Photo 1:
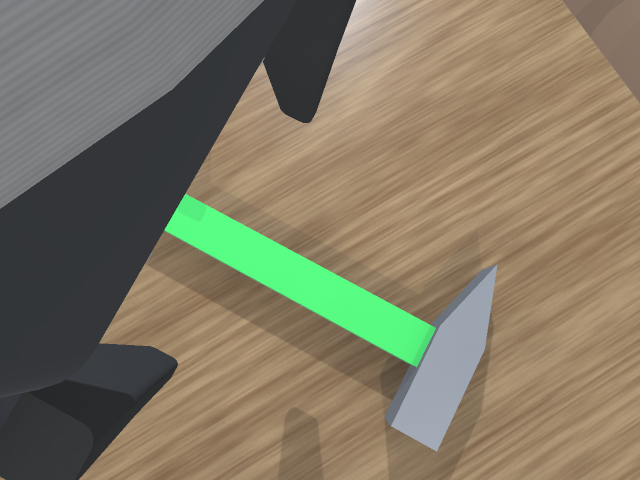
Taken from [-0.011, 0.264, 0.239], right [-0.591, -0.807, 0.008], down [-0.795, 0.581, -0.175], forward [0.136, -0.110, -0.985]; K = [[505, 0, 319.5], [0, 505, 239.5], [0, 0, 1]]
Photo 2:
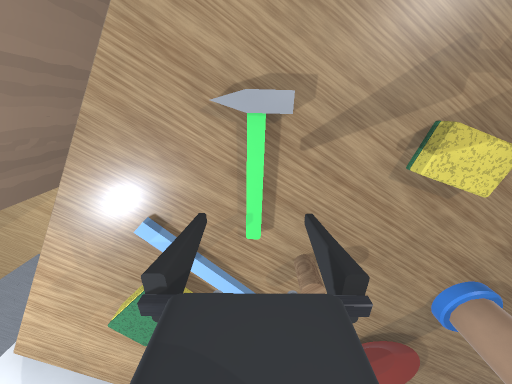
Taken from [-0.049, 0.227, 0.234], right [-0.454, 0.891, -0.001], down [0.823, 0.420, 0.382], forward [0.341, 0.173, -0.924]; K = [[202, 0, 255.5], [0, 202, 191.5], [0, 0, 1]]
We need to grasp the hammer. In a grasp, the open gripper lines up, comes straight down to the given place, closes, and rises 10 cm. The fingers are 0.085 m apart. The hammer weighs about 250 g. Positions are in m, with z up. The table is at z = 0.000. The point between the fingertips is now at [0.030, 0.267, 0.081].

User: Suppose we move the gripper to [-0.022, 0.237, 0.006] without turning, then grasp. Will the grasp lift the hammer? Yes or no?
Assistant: Yes

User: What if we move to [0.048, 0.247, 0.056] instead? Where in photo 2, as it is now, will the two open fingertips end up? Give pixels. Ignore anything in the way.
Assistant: [186, 211] and [271, 212]
